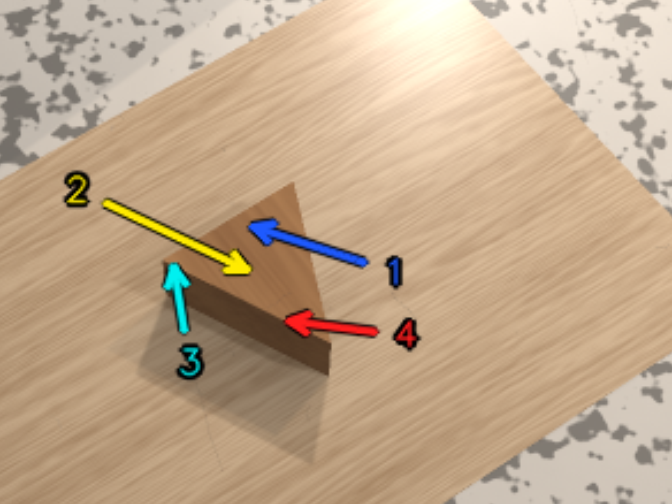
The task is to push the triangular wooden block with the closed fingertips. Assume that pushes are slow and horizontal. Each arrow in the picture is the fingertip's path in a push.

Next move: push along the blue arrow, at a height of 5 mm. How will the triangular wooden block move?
It slides, and turns counterclockwise by about 40° (seen from above).
